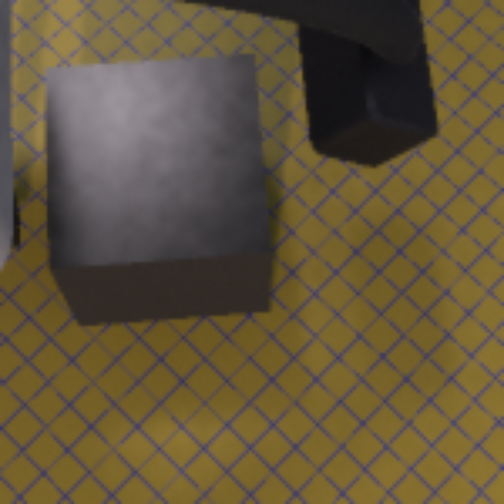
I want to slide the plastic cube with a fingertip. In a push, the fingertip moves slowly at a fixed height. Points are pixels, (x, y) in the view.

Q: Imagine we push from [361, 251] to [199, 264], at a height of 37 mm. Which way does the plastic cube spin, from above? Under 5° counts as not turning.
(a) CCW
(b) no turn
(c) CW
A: c

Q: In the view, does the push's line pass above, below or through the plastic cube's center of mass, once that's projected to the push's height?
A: Below it
